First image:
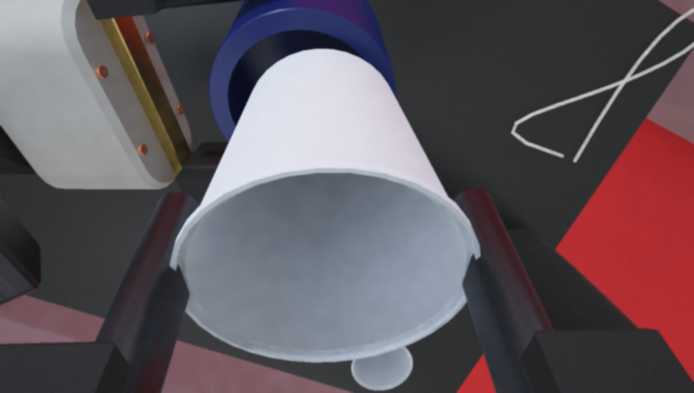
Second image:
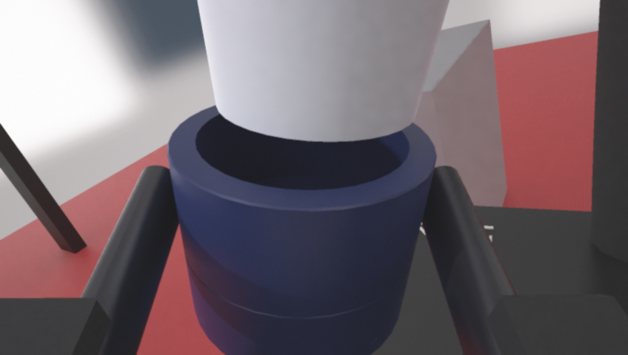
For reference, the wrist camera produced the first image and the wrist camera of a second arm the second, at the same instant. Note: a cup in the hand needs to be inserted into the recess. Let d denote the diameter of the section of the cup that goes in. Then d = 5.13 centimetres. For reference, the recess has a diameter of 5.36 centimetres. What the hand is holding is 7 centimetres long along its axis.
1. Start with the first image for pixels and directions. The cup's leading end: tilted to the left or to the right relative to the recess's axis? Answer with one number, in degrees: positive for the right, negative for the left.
-1

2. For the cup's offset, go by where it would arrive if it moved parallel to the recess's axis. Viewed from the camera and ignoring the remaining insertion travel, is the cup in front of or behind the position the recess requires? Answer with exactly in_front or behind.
behind

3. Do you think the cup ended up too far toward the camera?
No

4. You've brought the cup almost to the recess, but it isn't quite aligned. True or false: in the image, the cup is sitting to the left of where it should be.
False

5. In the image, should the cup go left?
Yes

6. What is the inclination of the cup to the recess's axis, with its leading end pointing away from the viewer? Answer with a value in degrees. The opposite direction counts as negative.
0

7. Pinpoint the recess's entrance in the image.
(304, 106)

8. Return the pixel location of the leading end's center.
(322, 121)

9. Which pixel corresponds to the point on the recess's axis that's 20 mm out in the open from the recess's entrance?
(302, 136)

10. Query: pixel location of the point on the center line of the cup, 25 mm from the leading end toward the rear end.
(324, 164)

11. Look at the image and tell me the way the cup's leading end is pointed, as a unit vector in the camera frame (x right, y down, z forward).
[-0.05, -0.66, 0.75]

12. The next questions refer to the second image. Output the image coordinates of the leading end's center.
(316, 101)

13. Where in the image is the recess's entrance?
(303, 134)

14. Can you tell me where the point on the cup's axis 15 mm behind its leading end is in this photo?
(319, 41)

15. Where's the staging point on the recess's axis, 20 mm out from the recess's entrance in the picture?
(305, 54)

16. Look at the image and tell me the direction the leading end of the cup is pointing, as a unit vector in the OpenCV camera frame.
[-0.04, 0.87, 0.49]

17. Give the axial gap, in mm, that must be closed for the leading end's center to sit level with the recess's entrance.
6.7 mm

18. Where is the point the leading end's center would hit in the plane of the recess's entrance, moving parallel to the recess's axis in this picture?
(315, 125)

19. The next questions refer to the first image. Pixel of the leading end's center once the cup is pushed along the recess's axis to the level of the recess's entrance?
(322, 112)

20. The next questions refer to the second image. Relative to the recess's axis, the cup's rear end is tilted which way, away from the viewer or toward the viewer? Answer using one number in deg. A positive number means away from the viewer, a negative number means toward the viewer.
1

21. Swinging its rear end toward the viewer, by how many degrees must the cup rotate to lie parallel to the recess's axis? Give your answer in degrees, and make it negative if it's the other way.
1
